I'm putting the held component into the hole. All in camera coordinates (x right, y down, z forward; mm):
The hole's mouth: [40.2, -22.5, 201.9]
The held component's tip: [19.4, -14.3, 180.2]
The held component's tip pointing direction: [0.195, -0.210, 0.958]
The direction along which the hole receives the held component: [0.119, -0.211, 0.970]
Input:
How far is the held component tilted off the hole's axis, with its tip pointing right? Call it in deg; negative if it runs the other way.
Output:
4
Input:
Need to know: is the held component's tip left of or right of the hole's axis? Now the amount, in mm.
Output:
18 mm left
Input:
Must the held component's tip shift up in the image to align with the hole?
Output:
yes
